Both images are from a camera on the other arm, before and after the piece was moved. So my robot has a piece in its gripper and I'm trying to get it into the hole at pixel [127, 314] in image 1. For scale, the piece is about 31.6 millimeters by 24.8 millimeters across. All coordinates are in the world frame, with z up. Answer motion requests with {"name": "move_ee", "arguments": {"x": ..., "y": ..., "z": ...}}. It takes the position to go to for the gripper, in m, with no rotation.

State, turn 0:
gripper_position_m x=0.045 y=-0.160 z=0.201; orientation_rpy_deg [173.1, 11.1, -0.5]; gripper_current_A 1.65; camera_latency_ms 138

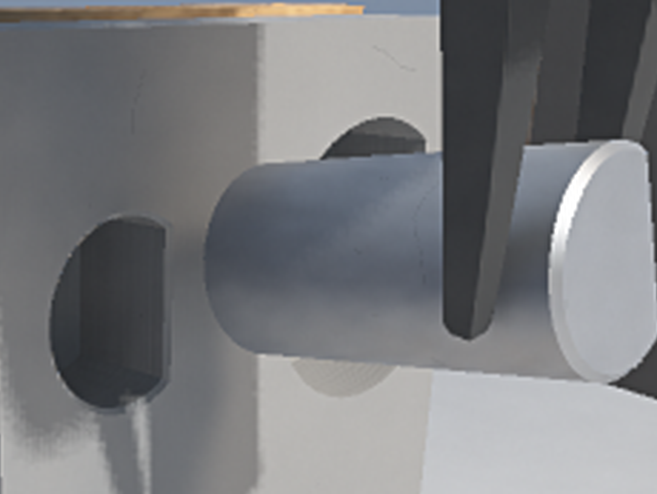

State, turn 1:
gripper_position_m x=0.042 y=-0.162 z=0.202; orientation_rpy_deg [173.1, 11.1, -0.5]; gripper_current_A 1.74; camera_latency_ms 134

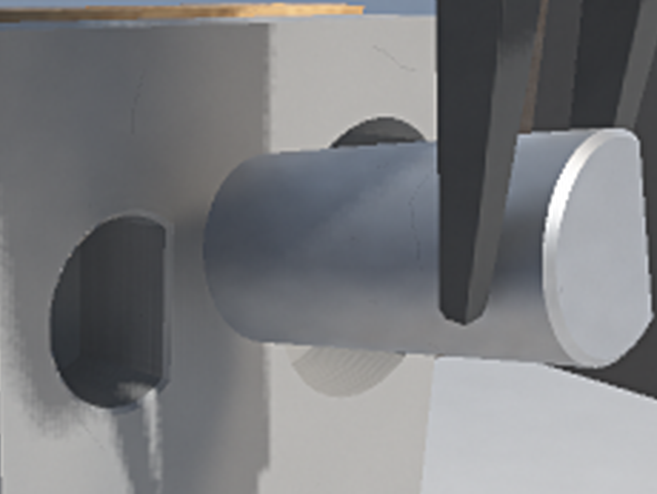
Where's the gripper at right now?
x=0.042 y=-0.162 z=0.202
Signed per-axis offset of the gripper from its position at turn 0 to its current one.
x=-0.003 y=-0.002 z=0.001
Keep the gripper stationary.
{"name": "move_ee", "arguments": {"x": 0.042, "y": -0.162, "z": 0.202}}
